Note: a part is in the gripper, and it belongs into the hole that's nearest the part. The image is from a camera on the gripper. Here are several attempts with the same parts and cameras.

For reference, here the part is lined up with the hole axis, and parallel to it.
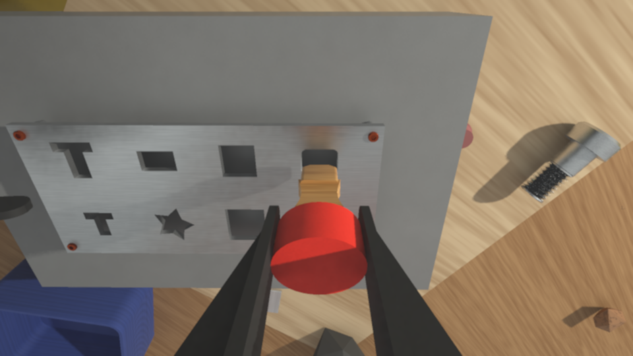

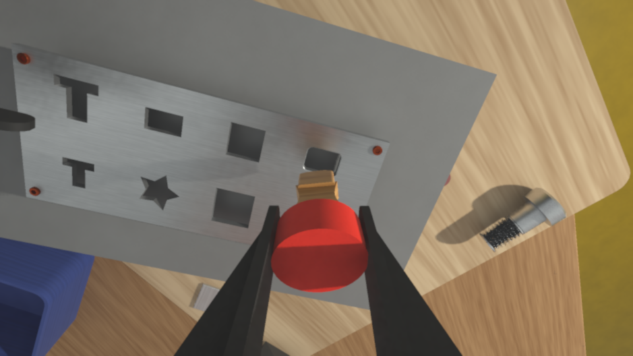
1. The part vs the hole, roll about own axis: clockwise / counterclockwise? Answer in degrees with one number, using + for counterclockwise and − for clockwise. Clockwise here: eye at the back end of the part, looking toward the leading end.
21
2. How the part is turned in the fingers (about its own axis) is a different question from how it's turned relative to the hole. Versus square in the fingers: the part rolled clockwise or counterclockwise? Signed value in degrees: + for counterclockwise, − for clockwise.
6
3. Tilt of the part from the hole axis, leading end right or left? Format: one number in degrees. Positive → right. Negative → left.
0
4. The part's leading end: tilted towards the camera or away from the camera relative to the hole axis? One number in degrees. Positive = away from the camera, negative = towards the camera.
0
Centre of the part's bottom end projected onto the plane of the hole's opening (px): (316, 164)

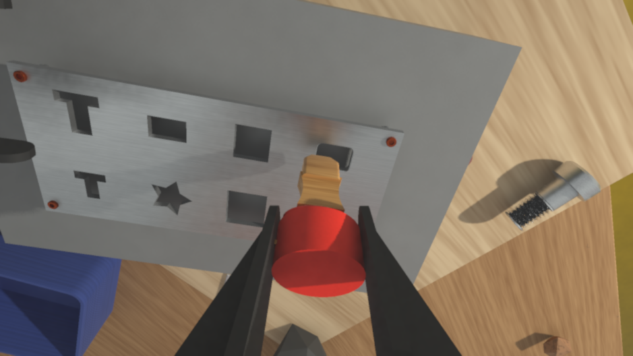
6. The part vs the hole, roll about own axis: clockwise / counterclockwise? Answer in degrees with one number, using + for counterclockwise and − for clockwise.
-1
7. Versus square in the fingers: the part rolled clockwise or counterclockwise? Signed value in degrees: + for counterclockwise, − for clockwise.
-11
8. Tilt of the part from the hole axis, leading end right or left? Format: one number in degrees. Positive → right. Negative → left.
0
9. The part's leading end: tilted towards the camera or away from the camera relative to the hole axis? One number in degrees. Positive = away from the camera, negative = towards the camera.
-8
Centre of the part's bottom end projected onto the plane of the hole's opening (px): (319, 152)

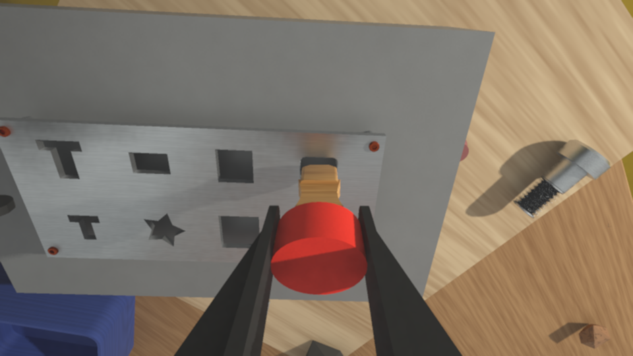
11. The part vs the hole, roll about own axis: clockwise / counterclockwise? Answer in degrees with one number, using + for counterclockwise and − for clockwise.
3
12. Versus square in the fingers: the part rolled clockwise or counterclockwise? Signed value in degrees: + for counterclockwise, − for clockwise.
0
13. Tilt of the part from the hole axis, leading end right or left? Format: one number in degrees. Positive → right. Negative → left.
1
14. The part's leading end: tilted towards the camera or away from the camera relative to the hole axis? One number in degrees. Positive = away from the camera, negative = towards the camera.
-2
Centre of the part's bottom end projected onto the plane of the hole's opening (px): (319, 166)

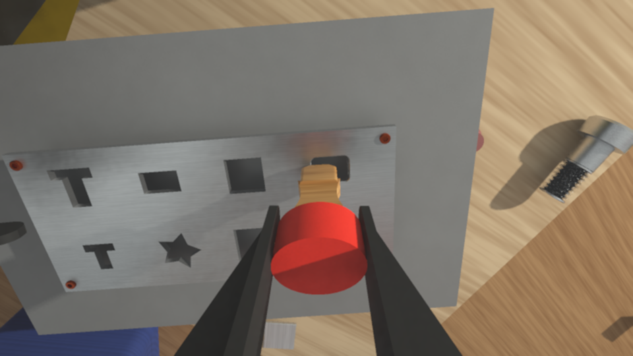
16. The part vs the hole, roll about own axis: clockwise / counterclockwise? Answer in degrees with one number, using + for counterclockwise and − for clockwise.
0
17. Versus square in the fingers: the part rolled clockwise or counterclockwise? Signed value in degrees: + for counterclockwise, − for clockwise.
4
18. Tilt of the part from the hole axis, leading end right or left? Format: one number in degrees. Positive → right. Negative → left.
2
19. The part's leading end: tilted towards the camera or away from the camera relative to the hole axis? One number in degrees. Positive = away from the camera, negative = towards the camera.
-6
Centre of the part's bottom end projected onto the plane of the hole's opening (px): (319, 170)

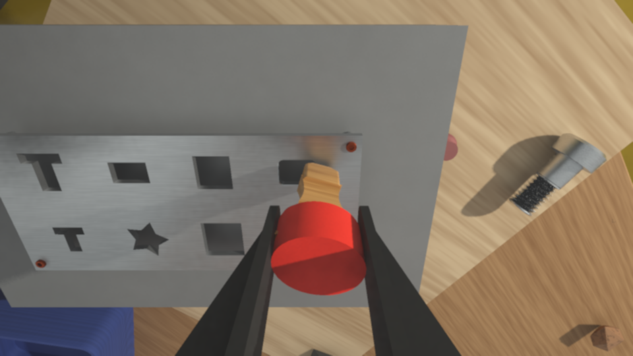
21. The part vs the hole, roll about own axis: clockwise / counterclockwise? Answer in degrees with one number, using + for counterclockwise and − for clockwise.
-16
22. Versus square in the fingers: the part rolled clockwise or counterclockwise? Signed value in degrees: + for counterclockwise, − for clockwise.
-16
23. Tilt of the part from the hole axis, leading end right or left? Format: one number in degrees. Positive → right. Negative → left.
0
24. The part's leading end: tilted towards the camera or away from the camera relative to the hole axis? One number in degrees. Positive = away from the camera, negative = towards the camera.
-3
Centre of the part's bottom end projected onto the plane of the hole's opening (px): (319, 168)

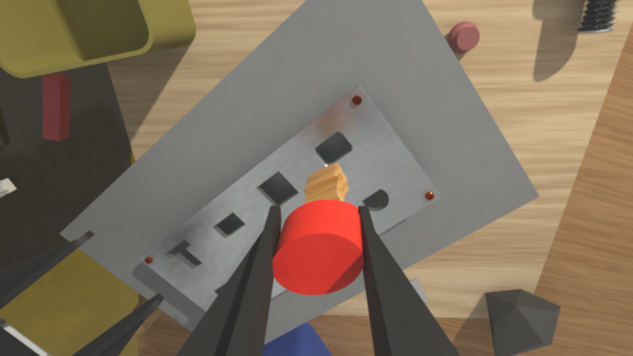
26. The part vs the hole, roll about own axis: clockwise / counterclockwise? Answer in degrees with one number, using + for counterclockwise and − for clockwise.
-10
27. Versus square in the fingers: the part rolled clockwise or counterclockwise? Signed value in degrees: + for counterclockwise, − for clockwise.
29
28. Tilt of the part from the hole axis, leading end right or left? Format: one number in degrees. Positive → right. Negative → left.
2
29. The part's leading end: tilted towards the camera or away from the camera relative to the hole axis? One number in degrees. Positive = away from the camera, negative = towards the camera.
-2
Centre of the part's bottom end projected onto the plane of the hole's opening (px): (328, 153)

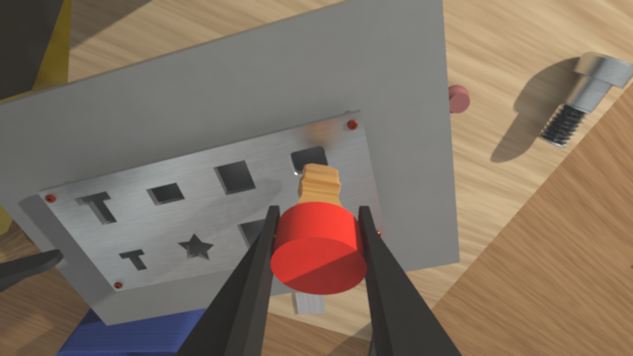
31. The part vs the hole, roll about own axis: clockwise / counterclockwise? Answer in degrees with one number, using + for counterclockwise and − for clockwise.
-25
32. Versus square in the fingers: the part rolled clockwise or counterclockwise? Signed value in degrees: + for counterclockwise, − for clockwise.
-10
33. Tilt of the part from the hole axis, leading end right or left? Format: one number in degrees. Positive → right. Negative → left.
0
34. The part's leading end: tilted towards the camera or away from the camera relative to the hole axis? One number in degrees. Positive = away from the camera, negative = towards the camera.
0
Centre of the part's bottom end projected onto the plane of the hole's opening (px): (319, 157)
